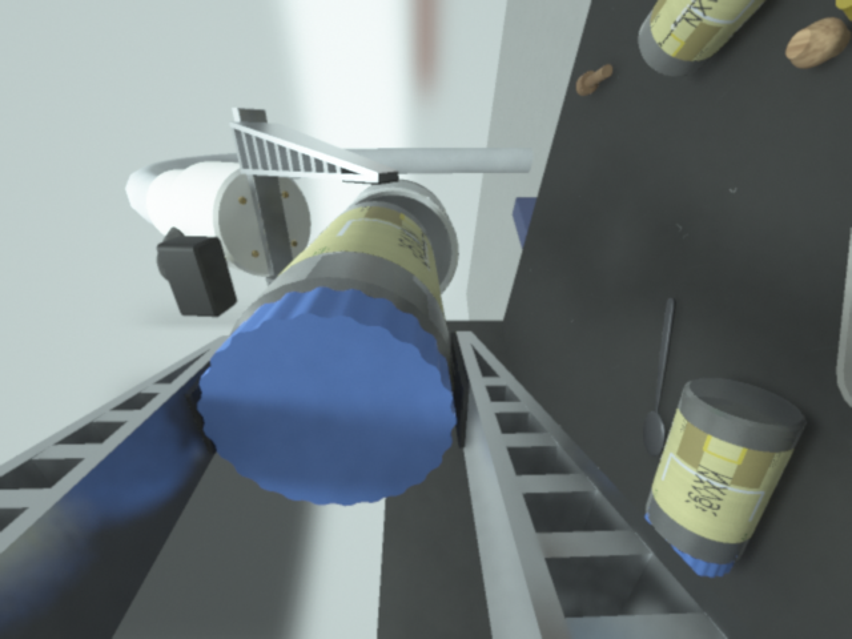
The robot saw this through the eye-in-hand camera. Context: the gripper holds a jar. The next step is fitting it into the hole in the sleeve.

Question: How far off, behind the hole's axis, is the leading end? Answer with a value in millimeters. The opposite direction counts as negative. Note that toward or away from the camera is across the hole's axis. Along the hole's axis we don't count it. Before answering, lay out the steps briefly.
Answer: Leading end at (378, 258), hole at (395, 255)
Gap along the axis ≈ 0.2 mm
Pushed straight in, it lands at (378, 257)
Its miss has a component of 5.7 px away from the viewer
Scale that way ≈ 1.97 px/mm
Offset = 5.7 / 1.97 = 2.9 mm
Final answer: 2.9

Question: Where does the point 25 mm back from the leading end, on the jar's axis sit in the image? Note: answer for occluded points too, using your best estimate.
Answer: (373, 275)

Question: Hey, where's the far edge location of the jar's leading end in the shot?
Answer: (370, 302)

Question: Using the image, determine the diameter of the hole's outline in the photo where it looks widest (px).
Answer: 115

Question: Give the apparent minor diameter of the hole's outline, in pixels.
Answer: 110

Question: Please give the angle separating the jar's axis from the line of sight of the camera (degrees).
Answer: 18

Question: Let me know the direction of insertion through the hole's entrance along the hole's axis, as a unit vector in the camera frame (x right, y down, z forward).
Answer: [-0.03, -0.48, 0.88]

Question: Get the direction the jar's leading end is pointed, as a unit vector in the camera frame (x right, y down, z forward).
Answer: [-0.03, -0.48, 0.88]
